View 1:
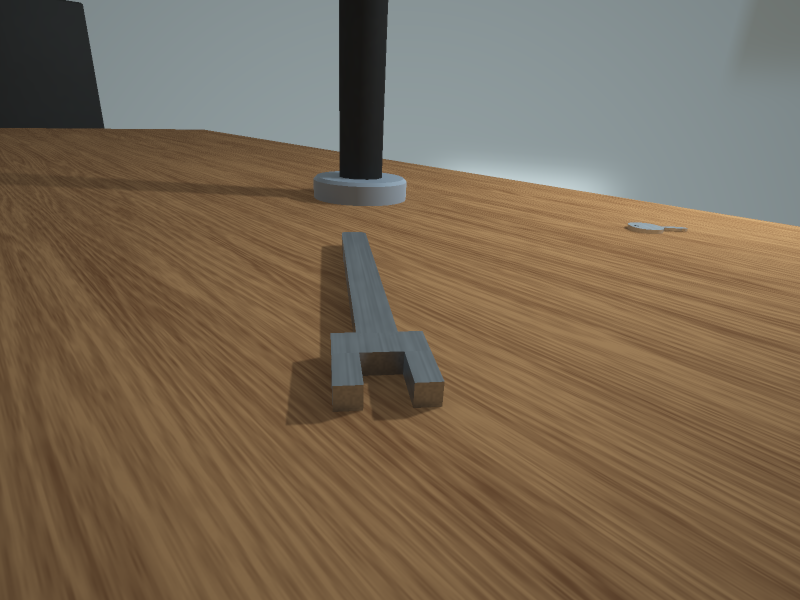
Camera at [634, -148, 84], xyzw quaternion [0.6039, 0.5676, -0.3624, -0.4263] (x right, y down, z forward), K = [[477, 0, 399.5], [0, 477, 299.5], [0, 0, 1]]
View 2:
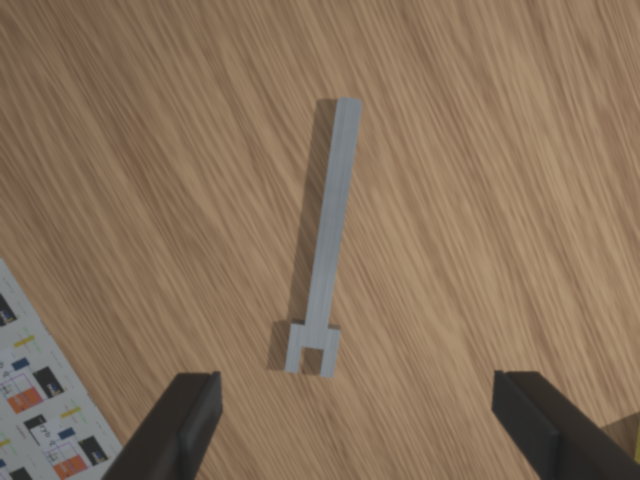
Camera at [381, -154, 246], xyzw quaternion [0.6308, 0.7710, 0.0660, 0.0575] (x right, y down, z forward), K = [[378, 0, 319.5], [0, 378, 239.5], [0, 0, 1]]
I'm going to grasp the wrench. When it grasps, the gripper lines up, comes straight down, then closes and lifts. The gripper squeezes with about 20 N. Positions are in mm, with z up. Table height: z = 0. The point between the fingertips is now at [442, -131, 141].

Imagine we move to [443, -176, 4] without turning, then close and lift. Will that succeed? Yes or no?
No

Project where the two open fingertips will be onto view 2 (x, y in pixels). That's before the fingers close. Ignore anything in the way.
[208, 261] and [332, 260]

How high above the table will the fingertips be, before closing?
4 mm

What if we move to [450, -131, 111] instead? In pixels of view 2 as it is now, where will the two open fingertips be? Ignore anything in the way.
[240, 365] and [451, 364]

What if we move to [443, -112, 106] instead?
[292, 352] and [498, 351]

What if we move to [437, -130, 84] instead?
[258, 307] and [439, 306]

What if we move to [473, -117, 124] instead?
[260, 447] and [485, 446]
